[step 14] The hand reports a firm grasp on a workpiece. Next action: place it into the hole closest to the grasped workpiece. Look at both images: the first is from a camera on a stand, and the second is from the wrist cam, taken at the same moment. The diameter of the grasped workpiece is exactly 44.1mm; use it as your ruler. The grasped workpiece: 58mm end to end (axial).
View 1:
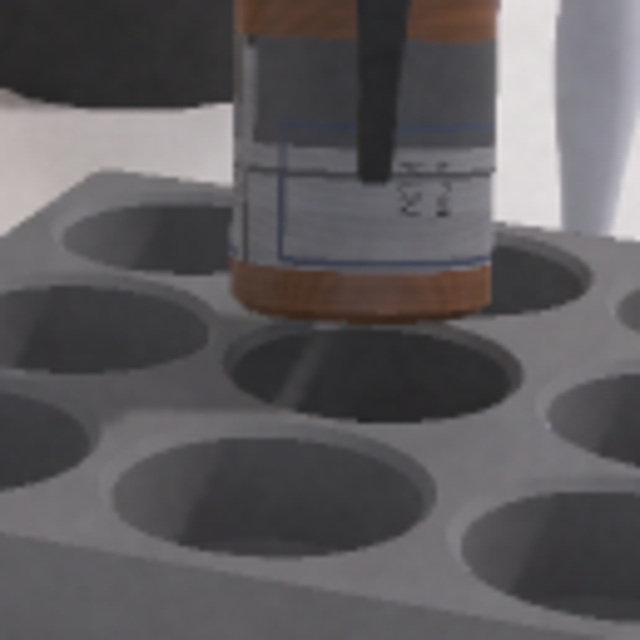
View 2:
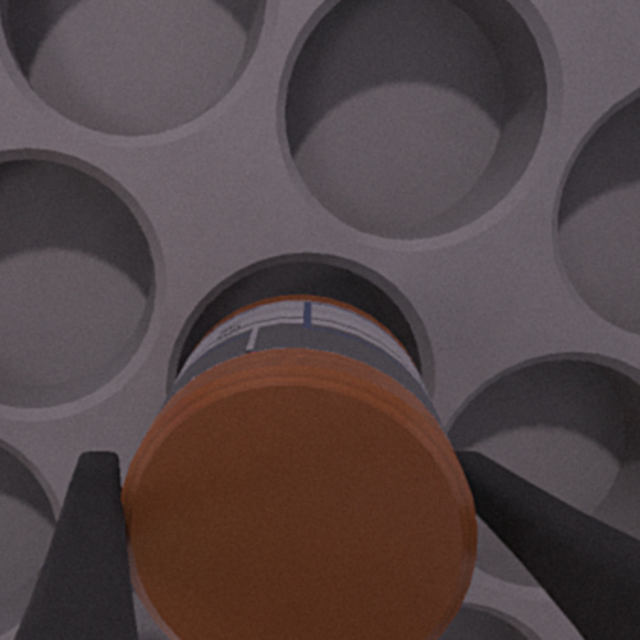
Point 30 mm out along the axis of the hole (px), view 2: (340, 433)
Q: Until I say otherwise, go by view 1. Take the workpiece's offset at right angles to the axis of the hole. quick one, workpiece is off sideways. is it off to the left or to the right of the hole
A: to the left
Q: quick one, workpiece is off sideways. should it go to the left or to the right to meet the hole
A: to the right
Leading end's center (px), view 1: (360, 308)
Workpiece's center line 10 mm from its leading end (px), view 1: (362, 250)
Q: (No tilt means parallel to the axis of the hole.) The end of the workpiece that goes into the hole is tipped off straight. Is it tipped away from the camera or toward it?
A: toward
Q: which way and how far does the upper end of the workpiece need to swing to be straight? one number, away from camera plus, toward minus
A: -13°
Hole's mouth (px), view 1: (373, 365)
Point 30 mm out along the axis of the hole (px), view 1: (381, 199)
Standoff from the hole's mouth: 9.5 mm
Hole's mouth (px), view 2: (300, 386)
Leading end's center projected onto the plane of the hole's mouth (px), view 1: (358, 360)
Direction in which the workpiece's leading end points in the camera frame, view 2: [0.22, -0.22, 0.95]
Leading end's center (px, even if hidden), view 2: (297, 412)
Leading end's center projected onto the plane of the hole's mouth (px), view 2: (287, 399)
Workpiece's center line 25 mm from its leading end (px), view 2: (295, 456)
